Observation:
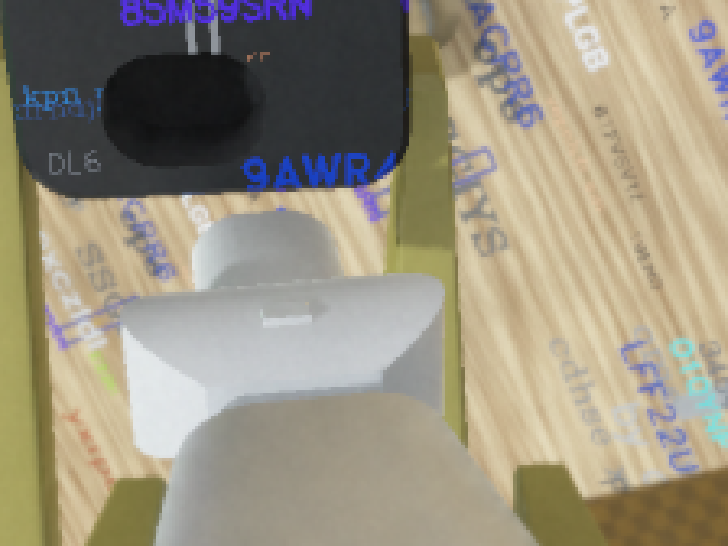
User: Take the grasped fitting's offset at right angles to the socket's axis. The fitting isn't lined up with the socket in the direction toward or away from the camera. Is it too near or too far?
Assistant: Too far
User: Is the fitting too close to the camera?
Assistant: No.
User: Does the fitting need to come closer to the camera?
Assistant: Yes.
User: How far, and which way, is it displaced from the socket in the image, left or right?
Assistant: 10.0 mm right
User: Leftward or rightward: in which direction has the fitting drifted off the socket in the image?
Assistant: Rightward
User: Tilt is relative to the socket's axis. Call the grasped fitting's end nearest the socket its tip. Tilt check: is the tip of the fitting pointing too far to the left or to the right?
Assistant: left
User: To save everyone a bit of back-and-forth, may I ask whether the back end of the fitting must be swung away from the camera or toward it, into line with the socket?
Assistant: Toward
